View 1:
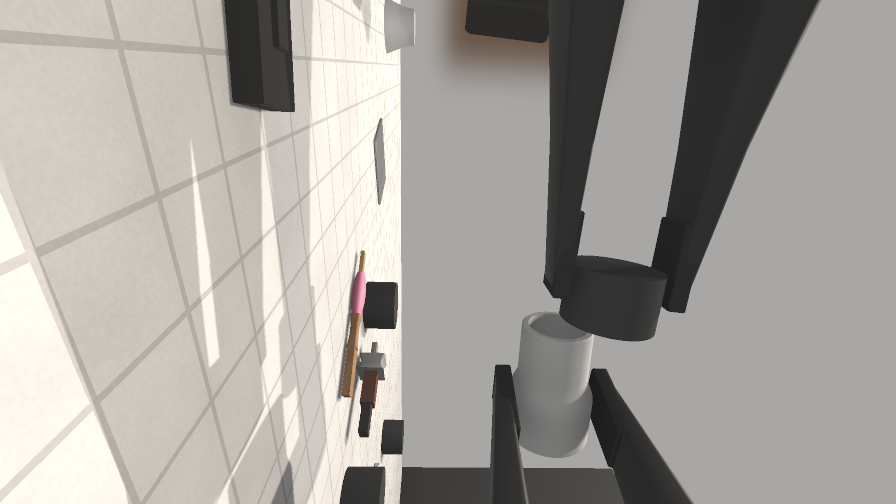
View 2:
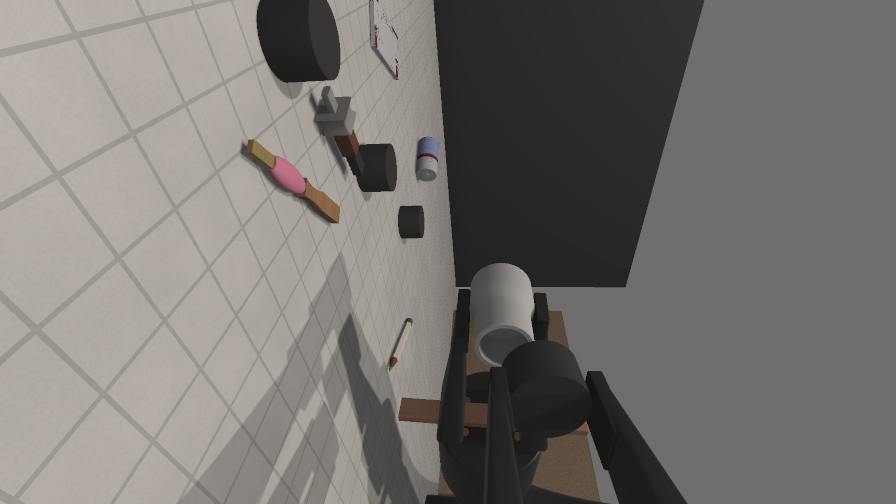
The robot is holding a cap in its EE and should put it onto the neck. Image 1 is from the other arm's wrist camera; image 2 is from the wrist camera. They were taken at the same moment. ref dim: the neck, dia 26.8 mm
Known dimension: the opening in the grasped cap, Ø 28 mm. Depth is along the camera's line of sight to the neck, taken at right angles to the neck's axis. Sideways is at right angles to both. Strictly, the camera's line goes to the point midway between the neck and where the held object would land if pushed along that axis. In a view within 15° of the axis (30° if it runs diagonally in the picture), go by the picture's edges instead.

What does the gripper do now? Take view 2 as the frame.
Swing the cap's back end 4° left and 2° to the far side, pivoting on its leading end. Shift the cap 13.8 mm left and 8.8 mm to the near side. Then guide it straight on.
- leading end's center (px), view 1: (605, 321)
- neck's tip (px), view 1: (557, 325)
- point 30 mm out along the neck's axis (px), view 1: (566, 249)
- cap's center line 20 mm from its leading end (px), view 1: (615, 268)
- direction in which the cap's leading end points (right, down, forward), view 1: [-0.11, 0.97, 0.20]
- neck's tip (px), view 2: (504, 348)
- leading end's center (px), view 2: (538, 370)
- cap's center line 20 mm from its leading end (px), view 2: (548, 406)
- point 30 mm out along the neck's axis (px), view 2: (507, 404)
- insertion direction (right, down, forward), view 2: [0.09, -0.47, 0.88]
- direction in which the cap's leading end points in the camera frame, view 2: [0.02, -0.42, 0.91]
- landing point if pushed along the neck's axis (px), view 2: (537, 361)
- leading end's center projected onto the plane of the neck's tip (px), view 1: (603, 335)
